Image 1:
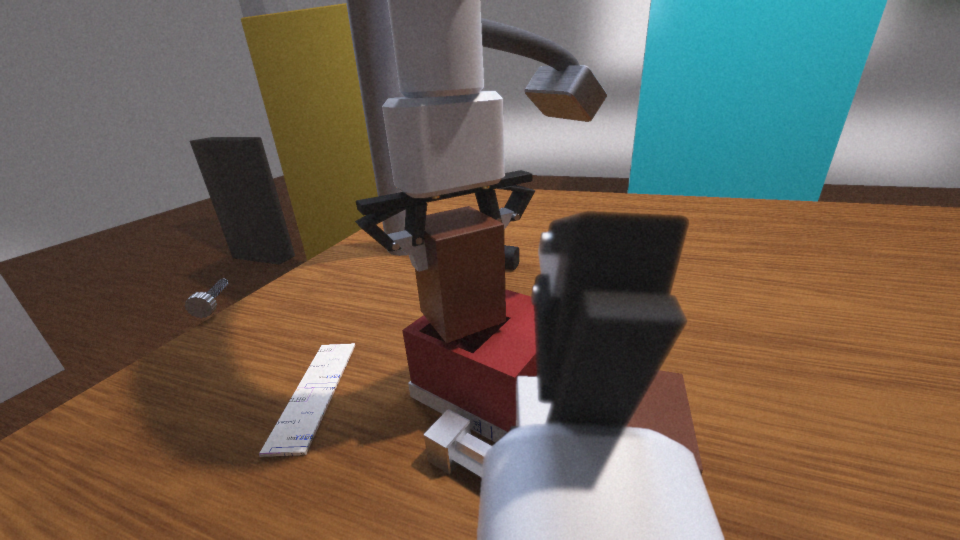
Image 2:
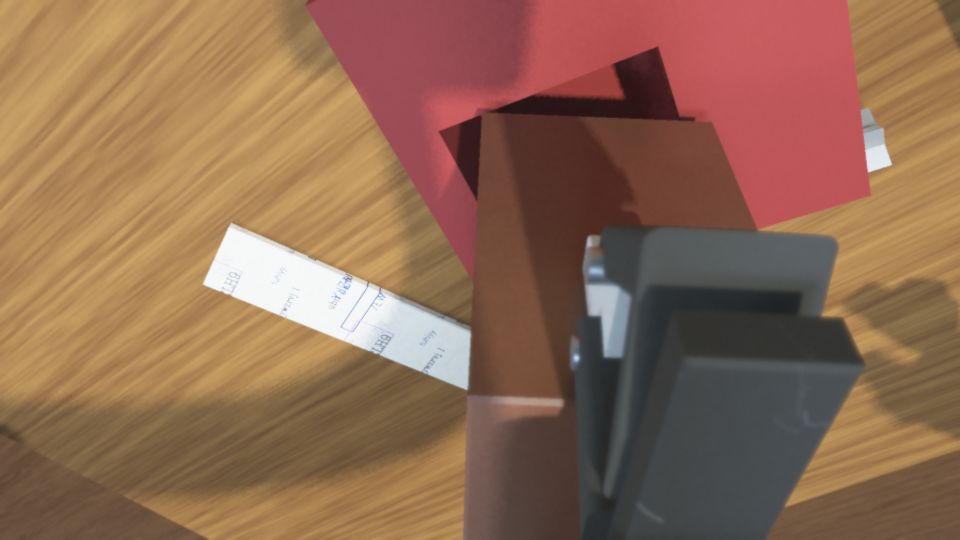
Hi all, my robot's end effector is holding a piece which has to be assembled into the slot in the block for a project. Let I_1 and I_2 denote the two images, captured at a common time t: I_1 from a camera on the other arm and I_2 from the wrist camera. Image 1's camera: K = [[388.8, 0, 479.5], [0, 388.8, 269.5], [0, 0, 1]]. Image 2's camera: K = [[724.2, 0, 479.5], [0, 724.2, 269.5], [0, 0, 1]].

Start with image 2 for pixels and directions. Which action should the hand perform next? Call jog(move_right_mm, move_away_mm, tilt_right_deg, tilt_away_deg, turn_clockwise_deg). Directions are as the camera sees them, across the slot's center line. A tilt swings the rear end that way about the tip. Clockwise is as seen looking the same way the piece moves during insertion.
jog(0.5, -2.3, 0, 0, -26)
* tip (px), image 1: (462, 316)
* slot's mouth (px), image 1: (465, 324)
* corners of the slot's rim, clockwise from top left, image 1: (418, 331), (459, 300), (511, 317), (473, 353)
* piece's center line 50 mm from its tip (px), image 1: (457, 256)
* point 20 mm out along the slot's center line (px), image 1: (463, 302)
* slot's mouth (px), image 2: (581, 180)
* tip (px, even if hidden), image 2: (582, 208)
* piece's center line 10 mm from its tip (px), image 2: (586, 235)
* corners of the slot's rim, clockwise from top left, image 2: (438, 131), (658, 46), (712, 225), (522, 284)
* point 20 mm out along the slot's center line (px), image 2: (588, 233)
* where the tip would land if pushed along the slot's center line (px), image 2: (580, 188)
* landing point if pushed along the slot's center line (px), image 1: (462, 325)
